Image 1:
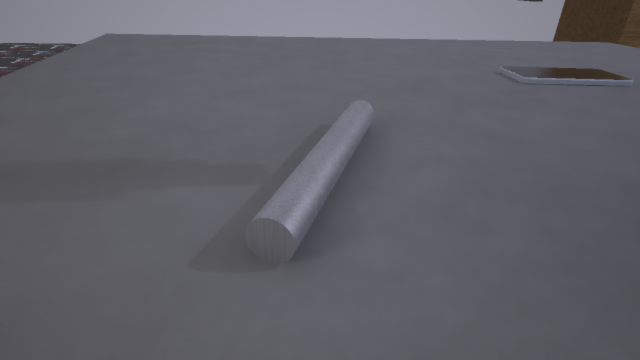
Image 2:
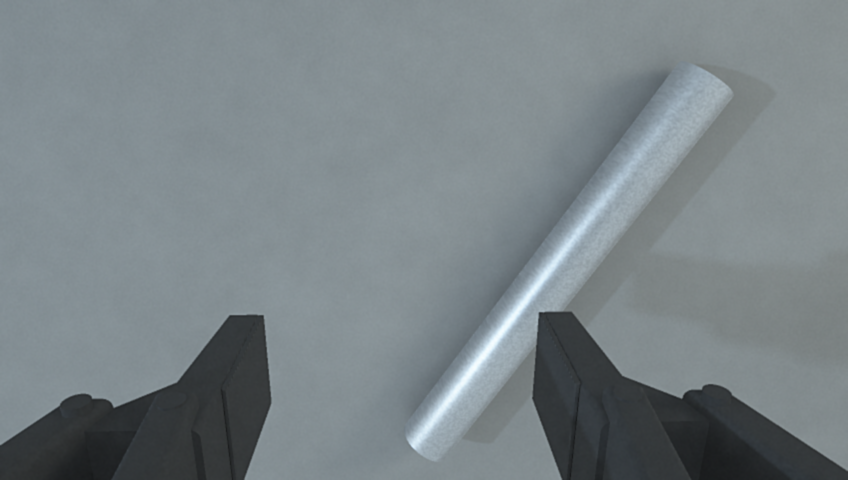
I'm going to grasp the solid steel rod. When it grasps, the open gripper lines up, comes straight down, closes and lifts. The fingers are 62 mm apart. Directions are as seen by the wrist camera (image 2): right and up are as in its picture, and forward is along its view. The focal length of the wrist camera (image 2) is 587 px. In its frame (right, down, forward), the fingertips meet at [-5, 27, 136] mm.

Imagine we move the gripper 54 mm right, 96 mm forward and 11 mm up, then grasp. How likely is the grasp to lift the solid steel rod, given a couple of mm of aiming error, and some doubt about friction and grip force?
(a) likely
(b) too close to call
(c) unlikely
b

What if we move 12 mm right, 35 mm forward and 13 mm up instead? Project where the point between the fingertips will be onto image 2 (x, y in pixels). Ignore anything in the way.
[447, 290]
